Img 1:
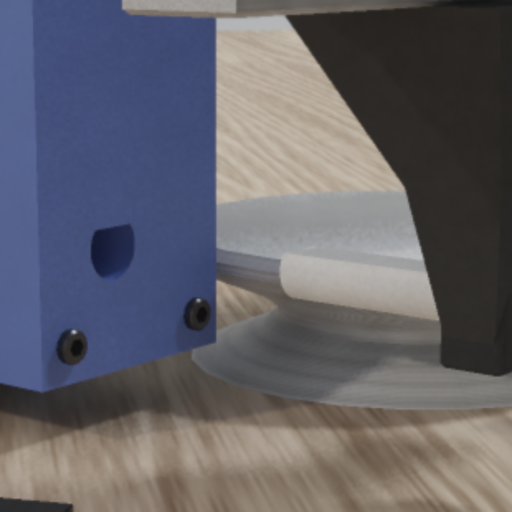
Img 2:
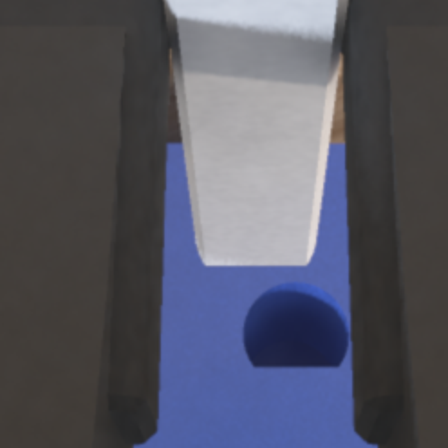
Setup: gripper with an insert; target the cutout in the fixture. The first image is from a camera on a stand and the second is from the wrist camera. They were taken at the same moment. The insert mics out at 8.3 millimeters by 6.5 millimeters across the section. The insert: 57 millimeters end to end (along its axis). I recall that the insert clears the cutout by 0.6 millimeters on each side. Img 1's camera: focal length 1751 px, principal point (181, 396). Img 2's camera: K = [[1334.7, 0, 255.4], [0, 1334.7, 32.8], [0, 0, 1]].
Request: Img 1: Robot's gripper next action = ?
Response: Shift the insert 0.9 mm down in the image and 3.4 mm towards the camera. Then slide it straight in.
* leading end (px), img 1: (298, 267)
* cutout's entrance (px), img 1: (113, 247)
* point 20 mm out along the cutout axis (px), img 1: (223, 263)
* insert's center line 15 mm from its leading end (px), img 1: (393, 280)
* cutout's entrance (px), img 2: (296, 334)
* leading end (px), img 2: (255, 232)
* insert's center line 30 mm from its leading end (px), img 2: (255, 42)
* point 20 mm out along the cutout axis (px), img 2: (303, 270)
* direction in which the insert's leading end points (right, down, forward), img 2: [0.00, 0.44, 0.90]
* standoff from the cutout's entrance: 29.9 mm
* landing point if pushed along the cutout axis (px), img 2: (255, 335)
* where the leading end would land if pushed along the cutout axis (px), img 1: (129, 243)
